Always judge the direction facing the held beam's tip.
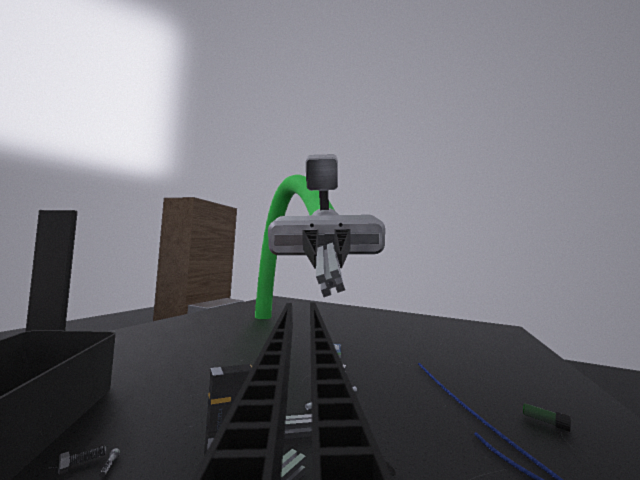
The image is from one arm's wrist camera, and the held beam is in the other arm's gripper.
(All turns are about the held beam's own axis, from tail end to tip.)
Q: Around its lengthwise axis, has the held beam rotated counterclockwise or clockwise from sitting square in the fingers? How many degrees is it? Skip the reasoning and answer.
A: 19 degrees counterclockwise
